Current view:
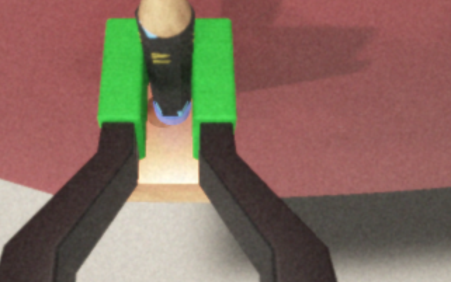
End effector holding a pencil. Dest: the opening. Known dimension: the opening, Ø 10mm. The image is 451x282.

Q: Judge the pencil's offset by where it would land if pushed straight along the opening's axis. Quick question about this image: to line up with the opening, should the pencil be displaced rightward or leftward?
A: It should be displaced leftward.
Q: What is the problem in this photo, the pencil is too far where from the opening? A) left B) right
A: B
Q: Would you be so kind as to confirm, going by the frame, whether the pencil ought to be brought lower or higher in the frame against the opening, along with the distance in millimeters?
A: Higher, 2.4 mm
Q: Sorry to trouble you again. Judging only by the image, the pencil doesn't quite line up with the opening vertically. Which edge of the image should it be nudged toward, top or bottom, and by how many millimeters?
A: Top, 2.4 mm
